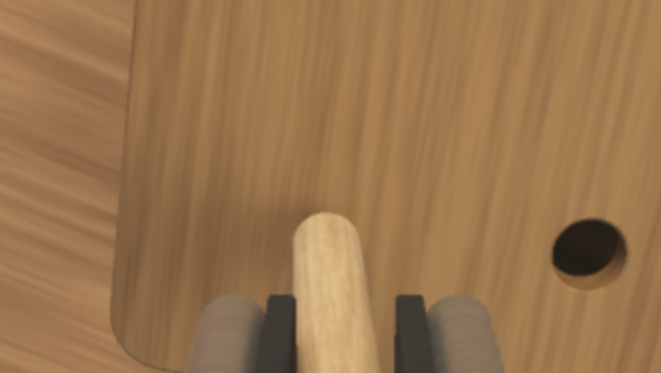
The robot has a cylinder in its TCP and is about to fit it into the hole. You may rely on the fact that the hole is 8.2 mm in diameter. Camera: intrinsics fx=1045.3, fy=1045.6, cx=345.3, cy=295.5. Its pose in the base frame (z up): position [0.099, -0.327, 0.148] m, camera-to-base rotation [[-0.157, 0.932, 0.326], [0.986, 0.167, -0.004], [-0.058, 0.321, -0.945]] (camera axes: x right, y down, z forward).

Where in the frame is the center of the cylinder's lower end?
[326, 244]

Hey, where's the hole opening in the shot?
[589, 256]

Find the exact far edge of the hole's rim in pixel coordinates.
[593, 291]

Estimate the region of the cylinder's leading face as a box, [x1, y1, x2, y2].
[292, 212, 359, 275]

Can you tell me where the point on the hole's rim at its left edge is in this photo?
[552, 262]

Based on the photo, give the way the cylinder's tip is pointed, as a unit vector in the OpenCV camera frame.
[-0.05, -0.40, 0.91]

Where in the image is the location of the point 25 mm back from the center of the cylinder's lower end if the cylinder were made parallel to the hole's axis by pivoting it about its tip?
[304, 324]

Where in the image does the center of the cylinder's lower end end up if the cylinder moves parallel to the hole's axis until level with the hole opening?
[327, 240]

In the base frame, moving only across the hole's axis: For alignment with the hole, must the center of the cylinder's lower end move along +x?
no

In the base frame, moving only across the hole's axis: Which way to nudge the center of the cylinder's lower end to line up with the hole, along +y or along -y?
+y

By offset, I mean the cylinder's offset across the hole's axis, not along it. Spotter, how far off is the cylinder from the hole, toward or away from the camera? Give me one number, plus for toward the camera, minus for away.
+6.5 mm

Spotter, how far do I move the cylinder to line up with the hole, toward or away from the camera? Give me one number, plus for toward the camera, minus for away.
-6.5 mm

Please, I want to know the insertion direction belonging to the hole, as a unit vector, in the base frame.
[0.00, 0.00, -1.00]

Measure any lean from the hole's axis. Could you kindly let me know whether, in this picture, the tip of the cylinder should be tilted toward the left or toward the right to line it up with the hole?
The tip should be tilted toward the right.

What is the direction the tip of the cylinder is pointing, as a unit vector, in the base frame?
[-0.07, -0.12, -0.99]

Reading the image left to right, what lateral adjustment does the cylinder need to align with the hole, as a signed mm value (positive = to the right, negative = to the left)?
+28.0 mm

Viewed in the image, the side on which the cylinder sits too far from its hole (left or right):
Left

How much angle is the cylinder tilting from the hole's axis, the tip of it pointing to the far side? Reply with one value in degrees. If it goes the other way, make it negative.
-6

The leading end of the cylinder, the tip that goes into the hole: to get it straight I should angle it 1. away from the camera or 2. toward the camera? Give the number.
1
